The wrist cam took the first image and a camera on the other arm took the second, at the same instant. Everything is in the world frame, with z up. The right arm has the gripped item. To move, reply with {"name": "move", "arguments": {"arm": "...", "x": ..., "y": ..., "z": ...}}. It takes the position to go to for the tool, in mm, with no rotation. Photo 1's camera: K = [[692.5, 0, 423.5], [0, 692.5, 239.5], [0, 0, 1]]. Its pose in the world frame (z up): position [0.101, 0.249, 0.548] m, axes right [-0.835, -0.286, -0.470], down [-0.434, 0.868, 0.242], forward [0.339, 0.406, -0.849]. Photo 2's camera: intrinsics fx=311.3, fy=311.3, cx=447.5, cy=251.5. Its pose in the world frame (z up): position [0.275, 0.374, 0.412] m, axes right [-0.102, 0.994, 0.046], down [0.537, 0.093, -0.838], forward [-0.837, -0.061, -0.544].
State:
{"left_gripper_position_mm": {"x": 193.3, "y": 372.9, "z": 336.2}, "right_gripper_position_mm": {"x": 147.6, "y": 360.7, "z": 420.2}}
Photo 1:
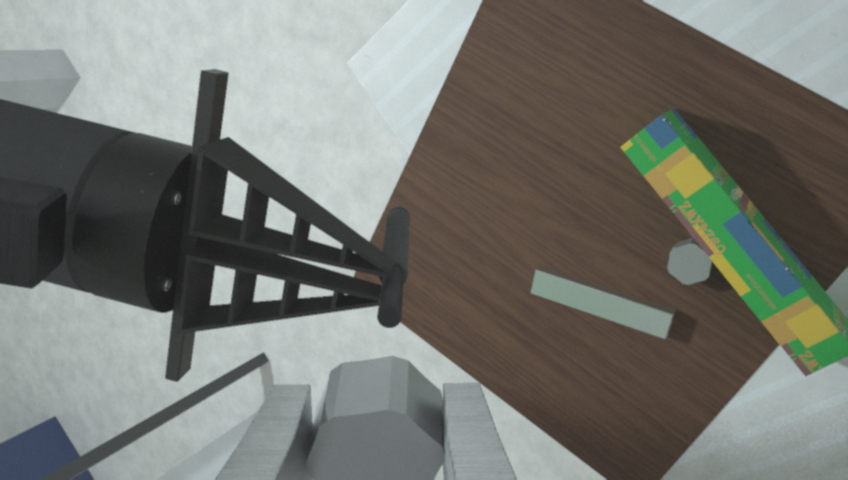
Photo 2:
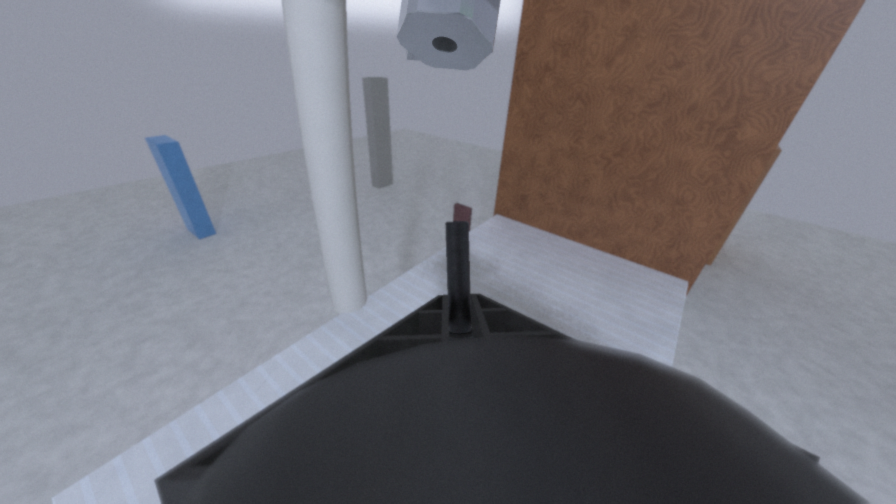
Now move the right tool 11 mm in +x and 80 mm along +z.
{"name": "move", "arguments": {"arm": "right", "x": 158.6, "y": 360.7, "z": 500.2}}
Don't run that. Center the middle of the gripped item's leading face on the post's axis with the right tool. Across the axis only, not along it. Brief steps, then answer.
Now at {"x": 147.6, "y": 360.7, "z": 420.2}
Move by {"x": -0.8, "y": 2.4, "z": -0.1}
x: 147.6 - 0.8 = 146.8
y: 360.7 + 2.4 = 363.1
z: 420.2 - 0.1 = 420.1
So: {"name": "move", "arguments": {"arm": "right", "x": 146.8, "y": 363.1, "z": 420.1}}
